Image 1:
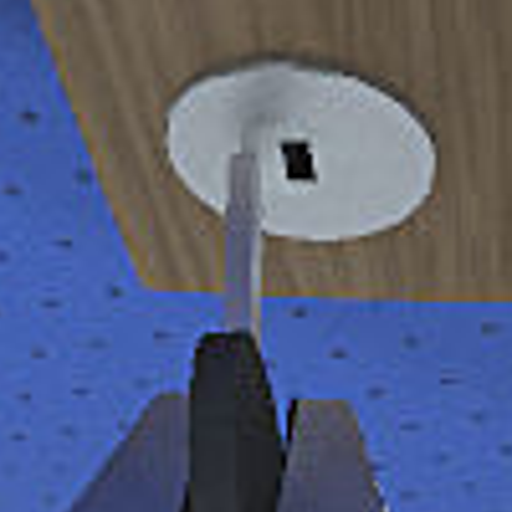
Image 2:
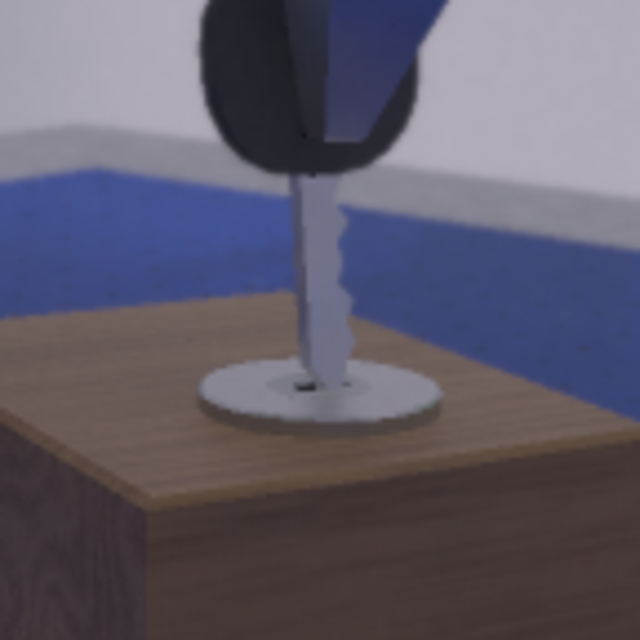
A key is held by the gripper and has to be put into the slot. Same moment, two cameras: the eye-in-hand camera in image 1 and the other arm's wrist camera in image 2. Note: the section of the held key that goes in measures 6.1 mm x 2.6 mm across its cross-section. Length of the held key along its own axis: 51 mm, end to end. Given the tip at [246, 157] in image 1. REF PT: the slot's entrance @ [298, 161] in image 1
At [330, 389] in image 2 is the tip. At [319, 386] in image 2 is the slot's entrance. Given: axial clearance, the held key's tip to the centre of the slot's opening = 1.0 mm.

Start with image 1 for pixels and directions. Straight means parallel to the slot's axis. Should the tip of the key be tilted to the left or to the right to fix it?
The tip should be tilted to the right.

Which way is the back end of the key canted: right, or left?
It's canted right.

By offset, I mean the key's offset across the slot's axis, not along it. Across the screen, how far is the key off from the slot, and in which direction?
5 mm to the left

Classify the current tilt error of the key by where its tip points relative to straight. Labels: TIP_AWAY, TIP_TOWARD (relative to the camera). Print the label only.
TIP_AWAY

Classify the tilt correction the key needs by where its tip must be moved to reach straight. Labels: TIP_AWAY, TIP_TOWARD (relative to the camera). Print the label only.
TIP_TOWARD

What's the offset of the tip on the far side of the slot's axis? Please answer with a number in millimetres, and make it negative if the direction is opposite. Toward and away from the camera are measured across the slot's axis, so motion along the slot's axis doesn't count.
0
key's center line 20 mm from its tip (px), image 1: [243, 324]
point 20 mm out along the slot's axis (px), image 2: [323, 214]
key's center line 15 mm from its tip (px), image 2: [322, 256]
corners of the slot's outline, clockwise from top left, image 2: [288, 386], [337, 380], [350, 386], [301, 392]
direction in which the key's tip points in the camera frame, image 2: [0.06, 1.00, 0.00]
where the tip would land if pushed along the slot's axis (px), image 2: [330, 397]
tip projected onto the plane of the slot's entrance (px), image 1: [248, 150]

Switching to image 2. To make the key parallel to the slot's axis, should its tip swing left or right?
left
